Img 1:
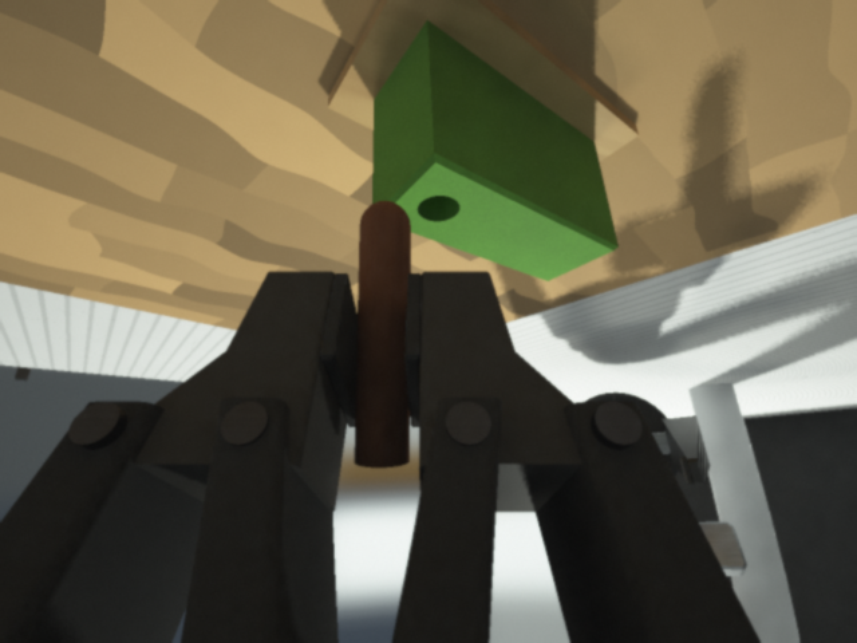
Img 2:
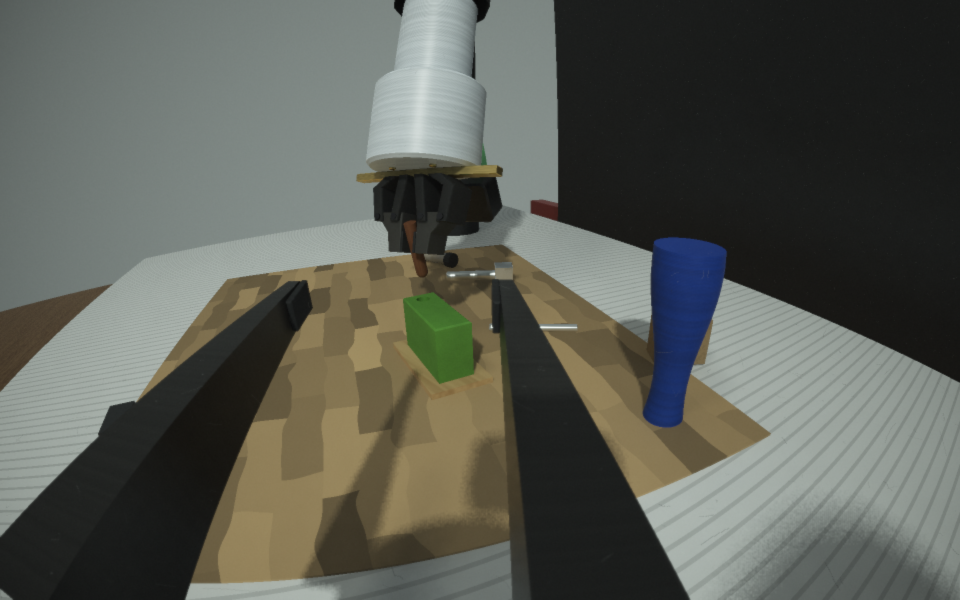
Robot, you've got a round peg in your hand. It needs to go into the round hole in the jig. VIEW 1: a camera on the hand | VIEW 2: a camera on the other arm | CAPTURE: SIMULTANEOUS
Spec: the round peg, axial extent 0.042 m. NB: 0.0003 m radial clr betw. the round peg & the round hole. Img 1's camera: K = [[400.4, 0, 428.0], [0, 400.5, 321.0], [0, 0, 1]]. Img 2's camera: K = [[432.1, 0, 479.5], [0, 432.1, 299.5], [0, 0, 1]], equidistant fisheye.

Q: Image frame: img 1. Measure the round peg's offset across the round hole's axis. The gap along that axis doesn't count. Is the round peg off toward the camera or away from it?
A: toward

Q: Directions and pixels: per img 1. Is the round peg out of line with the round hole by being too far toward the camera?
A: Yes

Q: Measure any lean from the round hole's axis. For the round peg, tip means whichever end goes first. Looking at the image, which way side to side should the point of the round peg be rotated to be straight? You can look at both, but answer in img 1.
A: Left

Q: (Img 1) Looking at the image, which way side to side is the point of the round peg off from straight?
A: Right

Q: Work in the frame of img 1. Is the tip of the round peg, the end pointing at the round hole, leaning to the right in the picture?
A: Yes

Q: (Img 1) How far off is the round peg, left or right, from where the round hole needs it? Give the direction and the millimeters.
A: 10 mm left

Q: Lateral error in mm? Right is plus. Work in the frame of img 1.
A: -10 mm

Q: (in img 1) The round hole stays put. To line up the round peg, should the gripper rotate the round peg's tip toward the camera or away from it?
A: Rotate the tip 13° away from the camera.

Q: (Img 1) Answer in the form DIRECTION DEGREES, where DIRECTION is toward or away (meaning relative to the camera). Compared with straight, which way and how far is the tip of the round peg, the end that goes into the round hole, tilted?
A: toward 13

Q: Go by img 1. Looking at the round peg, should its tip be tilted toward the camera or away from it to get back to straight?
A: away
